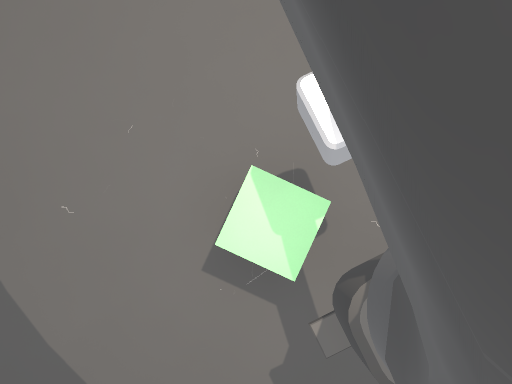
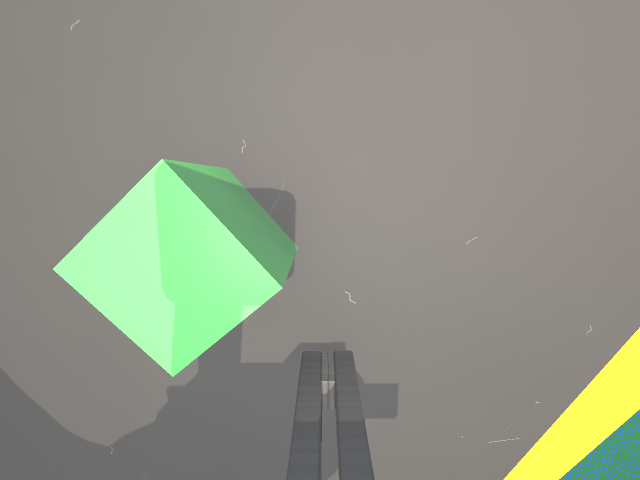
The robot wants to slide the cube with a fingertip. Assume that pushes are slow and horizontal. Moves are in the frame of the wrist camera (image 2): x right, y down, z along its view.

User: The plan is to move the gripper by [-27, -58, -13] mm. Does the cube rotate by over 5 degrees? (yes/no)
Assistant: yes

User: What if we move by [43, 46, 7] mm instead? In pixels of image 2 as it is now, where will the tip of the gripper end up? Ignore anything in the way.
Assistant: [421, 458]

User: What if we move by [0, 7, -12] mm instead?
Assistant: [328, 398]
